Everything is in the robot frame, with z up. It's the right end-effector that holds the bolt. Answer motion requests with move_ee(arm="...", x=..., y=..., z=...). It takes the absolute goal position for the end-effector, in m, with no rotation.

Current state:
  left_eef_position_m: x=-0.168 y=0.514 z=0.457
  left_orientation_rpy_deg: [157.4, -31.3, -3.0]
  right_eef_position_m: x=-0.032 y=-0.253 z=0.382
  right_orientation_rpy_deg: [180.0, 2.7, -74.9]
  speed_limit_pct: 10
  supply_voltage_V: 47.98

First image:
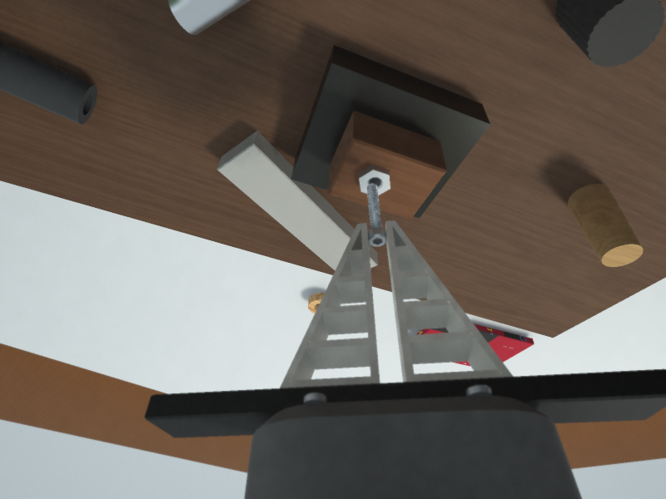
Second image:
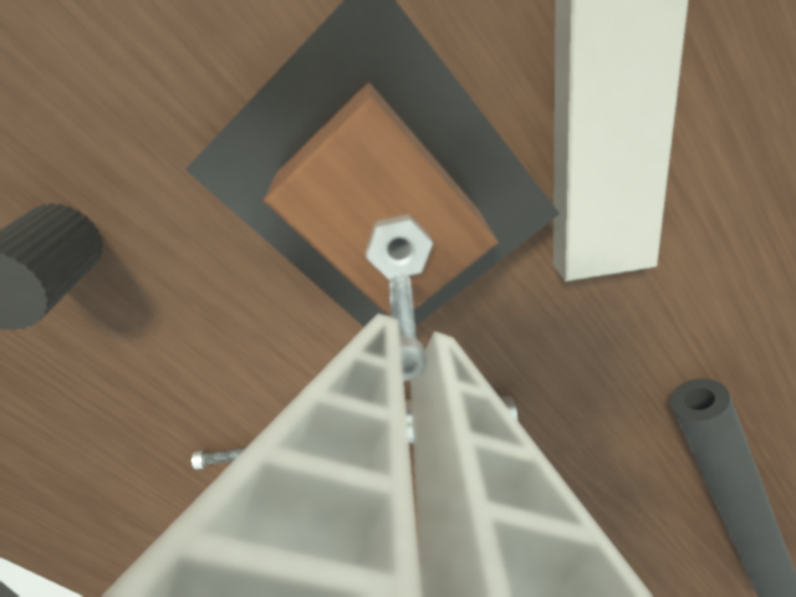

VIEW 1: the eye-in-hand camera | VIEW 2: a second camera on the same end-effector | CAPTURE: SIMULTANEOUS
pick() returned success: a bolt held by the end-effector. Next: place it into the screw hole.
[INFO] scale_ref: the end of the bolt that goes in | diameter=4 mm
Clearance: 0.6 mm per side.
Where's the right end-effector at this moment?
x=-0.032 y=-0.253 z=0.382
